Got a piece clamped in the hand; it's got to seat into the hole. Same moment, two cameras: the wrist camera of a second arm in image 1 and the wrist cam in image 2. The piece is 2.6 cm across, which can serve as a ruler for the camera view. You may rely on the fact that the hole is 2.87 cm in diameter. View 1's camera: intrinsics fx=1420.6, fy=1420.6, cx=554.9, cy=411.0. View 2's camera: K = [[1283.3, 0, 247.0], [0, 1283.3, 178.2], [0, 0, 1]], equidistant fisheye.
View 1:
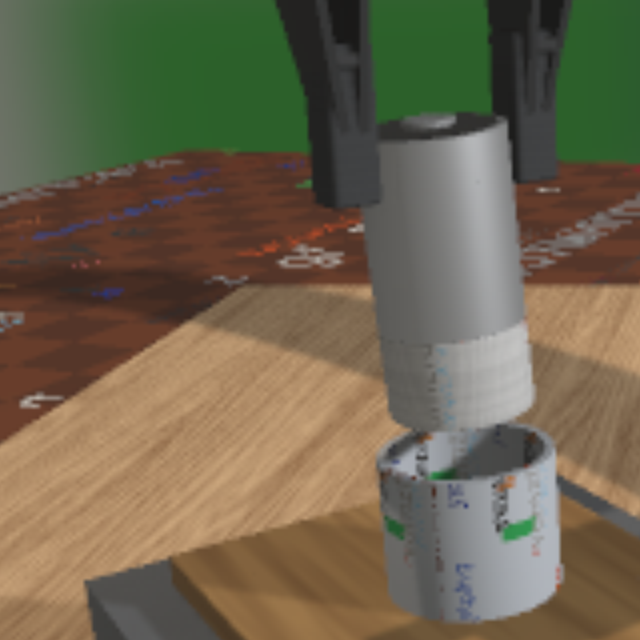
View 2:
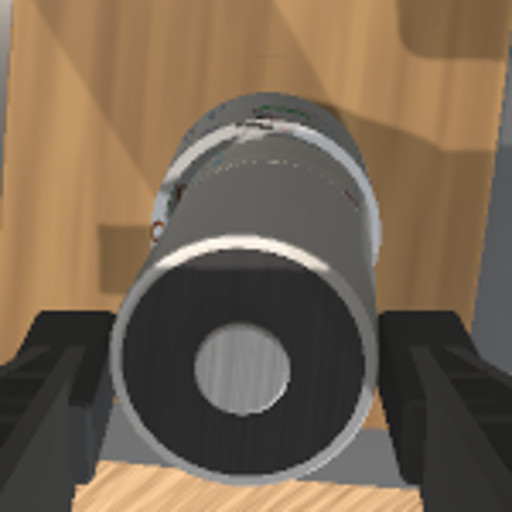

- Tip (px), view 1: (462, 406)
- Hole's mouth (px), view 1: (465, 449)
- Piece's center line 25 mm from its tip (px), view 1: (445, 271)
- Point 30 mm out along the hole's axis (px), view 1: (453, 286)
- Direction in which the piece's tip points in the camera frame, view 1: [0.09, 0.93, 0.36]
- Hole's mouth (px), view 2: (265, 233)
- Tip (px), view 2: (274, 232)
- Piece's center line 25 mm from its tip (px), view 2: (260, 288)
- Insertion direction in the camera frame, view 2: [0.03, -0.21, 0.98]
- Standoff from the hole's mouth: 7 mm
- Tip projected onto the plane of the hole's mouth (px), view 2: (274, 218)
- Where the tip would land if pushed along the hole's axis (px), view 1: (464, 445)
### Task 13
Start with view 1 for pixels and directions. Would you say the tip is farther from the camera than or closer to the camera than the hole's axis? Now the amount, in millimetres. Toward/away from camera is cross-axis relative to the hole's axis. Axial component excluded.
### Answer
2 mm farther
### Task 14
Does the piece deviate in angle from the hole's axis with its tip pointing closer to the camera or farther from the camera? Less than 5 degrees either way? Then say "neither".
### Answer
neither
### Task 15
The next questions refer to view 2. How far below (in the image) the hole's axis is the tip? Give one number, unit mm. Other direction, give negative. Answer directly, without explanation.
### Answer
-2
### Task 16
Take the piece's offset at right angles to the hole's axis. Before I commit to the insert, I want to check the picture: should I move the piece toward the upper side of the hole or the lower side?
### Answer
Move it toward the lower side in the picture.
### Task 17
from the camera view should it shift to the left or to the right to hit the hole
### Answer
to the left
